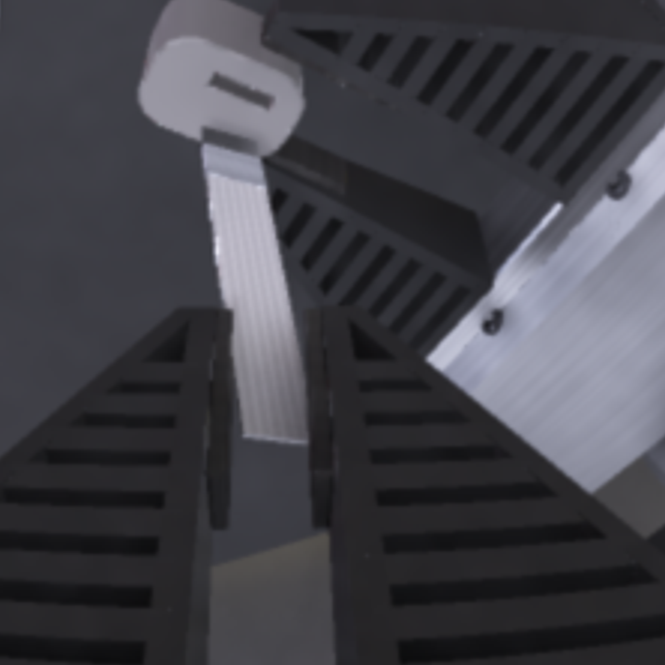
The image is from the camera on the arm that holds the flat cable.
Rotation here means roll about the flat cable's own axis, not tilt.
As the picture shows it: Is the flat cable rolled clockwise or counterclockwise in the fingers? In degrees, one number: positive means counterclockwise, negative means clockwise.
-26
